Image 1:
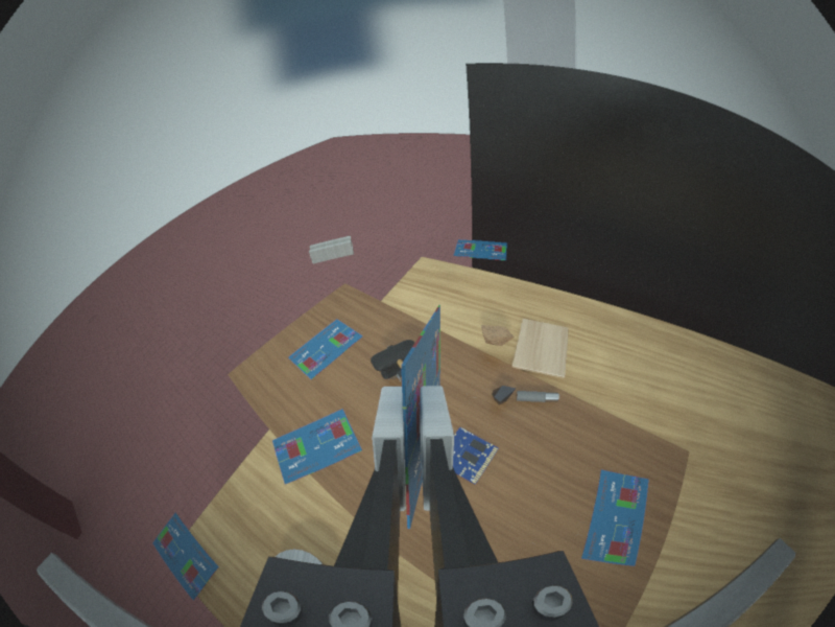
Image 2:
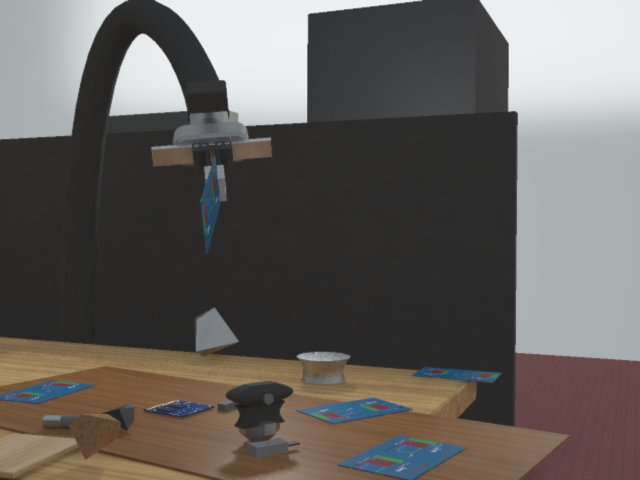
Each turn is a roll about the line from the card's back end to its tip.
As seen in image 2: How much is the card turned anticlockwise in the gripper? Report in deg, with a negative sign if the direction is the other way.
0
